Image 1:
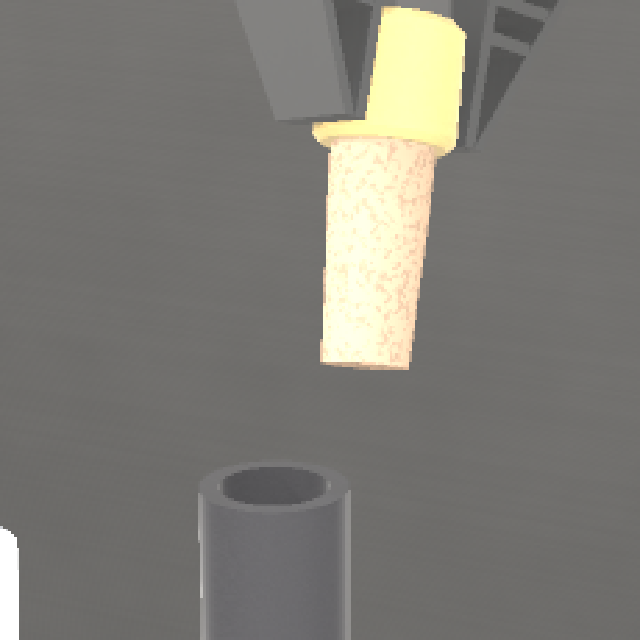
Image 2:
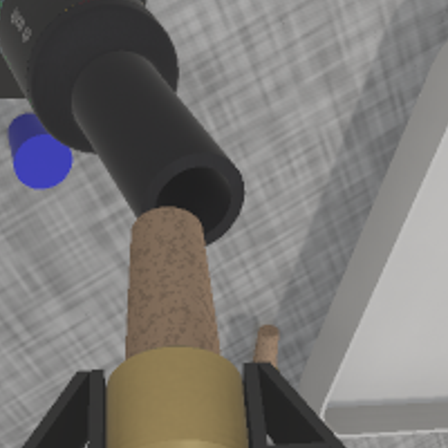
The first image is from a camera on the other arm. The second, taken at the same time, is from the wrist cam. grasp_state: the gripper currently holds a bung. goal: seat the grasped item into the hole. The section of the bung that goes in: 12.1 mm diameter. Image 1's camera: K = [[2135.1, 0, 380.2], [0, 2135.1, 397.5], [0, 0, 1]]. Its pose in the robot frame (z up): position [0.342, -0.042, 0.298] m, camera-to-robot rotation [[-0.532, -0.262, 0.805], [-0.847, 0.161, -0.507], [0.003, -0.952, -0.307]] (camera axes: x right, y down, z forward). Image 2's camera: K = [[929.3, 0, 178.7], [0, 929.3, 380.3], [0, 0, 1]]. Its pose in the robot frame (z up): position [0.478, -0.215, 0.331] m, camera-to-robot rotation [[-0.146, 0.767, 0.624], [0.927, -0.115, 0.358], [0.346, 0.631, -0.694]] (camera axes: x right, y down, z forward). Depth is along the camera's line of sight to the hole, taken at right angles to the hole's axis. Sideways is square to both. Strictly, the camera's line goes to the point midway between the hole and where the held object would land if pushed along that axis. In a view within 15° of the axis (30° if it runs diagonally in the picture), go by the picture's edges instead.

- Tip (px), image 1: [364, 365]
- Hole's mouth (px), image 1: [274, 485]
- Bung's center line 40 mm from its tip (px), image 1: [393, 27]
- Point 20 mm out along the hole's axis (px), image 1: [271, 322]
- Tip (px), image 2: [166, 233]
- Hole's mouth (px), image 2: [193, 204]
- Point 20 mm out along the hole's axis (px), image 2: [242, 273]
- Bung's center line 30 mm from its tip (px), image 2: [175, 409]
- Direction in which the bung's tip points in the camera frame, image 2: [-0.04, -0.82, 0.58]
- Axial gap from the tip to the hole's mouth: 14 mm
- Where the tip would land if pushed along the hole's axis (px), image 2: [135, 185]
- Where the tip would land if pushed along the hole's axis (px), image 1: [364, 479]

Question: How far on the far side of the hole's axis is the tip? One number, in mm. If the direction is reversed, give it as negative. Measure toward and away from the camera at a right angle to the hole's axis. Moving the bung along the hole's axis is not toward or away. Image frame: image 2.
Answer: -9

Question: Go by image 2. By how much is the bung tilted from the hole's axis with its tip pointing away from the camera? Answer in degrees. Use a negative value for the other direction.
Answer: -3

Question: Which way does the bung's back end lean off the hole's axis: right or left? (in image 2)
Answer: Left

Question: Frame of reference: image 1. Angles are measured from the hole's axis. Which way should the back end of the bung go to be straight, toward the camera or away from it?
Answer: Toward the camera, by 21°.

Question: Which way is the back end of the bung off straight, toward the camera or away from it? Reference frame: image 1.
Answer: Away from the camera, by 21°.
